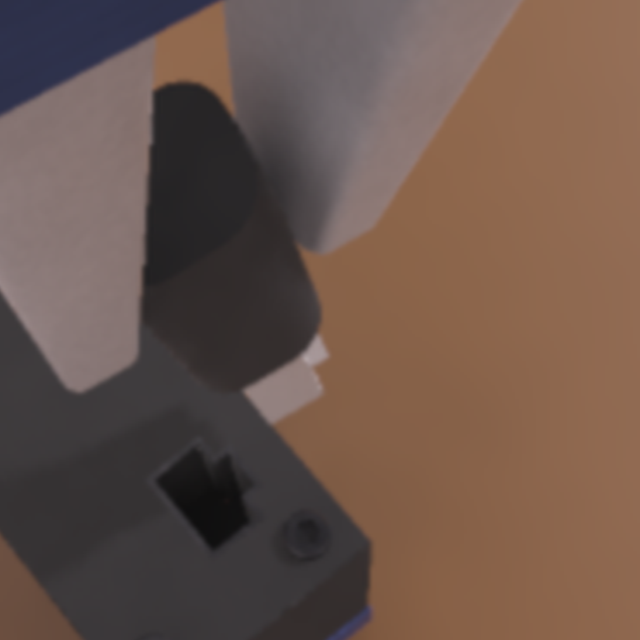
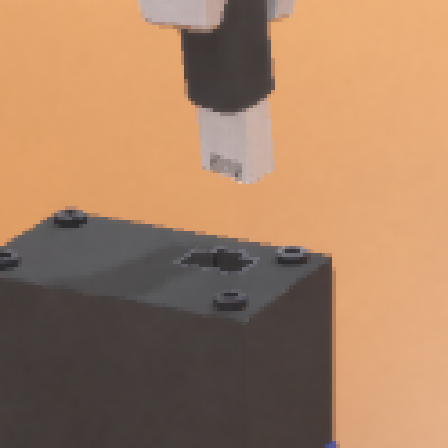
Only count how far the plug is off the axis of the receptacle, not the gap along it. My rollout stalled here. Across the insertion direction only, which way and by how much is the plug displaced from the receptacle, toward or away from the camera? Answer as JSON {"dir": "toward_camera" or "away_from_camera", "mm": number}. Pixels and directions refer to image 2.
{"dir": "away_from_camera", "mm": 13.6}
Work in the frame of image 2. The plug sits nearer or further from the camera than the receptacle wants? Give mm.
Further, 13.6 mm.
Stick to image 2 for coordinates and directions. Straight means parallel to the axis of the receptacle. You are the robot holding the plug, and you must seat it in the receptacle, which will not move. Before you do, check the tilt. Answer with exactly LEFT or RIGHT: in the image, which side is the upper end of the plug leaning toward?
LEFT
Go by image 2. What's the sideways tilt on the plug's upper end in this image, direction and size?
Left, 3.9°
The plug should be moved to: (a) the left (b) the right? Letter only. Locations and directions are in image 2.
a
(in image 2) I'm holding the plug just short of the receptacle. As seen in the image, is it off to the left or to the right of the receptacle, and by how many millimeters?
To the right, 4.5 mm
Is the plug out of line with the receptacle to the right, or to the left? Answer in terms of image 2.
right
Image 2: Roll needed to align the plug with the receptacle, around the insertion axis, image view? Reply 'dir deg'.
ccw 13.4
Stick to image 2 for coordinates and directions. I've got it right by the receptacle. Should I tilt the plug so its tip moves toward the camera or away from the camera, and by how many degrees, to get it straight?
Tip toward the camera, 9.6°
